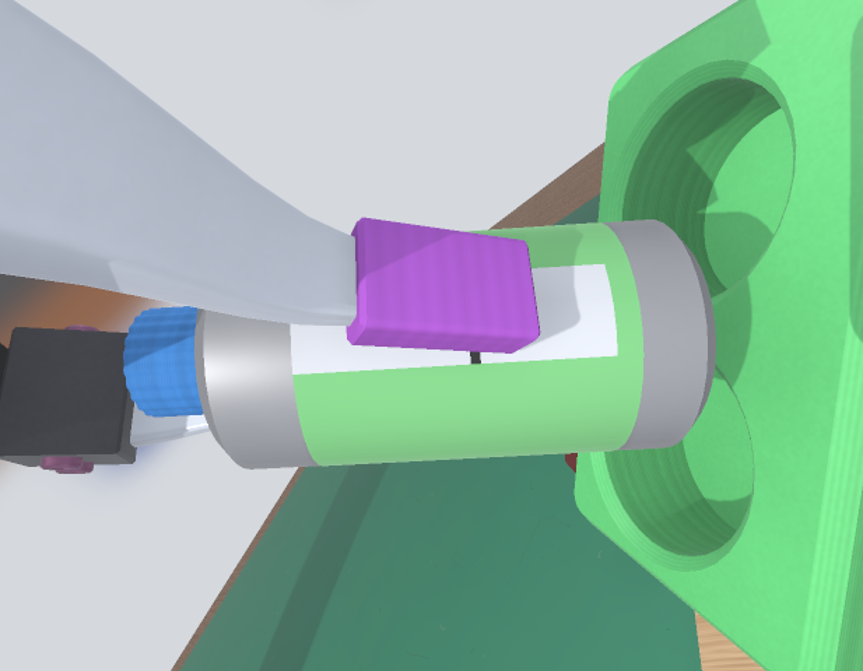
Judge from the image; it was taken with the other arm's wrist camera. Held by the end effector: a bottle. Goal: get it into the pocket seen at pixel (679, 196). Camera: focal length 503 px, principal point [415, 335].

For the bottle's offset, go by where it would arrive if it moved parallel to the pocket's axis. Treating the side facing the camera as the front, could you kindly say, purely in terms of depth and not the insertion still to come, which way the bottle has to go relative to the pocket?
Toward the back
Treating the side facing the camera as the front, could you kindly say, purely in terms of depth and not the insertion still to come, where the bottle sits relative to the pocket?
In front of it
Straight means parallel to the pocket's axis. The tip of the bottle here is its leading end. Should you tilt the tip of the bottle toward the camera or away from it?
away
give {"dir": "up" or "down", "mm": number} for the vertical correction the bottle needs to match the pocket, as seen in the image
{"dir": "up", "mm": 20.0}
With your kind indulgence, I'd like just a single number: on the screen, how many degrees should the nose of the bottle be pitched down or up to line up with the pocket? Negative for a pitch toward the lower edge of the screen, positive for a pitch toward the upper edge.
-8°
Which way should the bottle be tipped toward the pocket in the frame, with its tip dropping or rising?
dropping
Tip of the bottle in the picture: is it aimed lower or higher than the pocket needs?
higher
